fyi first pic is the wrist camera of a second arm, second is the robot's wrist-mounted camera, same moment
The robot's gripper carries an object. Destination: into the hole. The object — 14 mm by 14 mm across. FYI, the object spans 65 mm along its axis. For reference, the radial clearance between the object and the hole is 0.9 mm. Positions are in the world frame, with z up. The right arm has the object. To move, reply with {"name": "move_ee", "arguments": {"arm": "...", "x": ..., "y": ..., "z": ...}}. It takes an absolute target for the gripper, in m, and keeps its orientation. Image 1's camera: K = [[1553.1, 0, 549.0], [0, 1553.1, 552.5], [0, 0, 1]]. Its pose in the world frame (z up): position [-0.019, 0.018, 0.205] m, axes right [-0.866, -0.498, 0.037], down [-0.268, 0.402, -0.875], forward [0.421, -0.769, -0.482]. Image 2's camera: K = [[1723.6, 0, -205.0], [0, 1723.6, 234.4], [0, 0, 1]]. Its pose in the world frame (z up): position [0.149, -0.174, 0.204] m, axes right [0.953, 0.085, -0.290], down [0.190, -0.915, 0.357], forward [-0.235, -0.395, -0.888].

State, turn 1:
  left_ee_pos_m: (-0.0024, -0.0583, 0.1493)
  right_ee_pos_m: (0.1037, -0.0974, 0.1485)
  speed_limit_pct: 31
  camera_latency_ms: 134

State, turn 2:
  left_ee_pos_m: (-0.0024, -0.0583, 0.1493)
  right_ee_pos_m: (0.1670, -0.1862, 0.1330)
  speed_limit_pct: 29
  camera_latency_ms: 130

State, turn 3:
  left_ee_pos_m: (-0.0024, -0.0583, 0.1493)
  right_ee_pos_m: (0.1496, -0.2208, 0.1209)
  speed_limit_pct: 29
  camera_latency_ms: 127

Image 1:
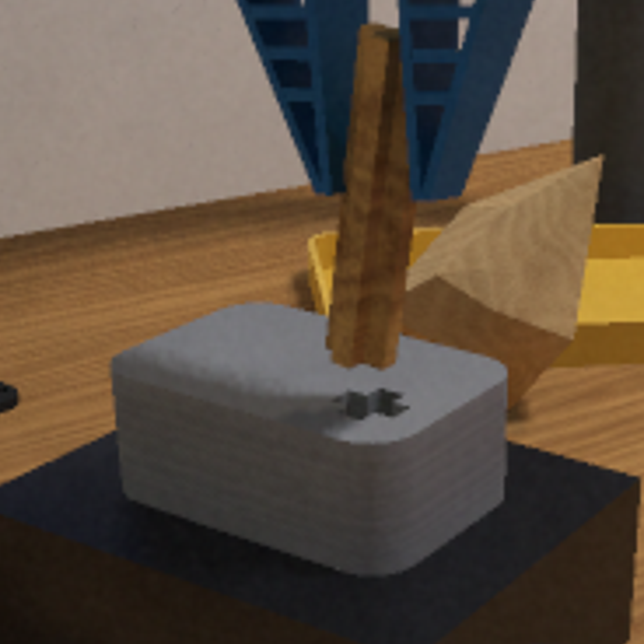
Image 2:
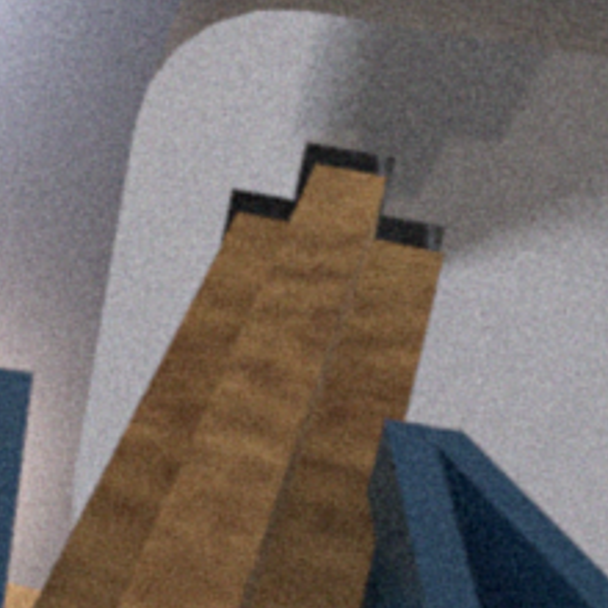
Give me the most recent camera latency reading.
127 ms

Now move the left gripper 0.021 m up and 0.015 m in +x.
{"name": "move_ee", "arguments": {"arm": "left", "x": 0.0126, "y": -0.0583, "z": 0.1703}}
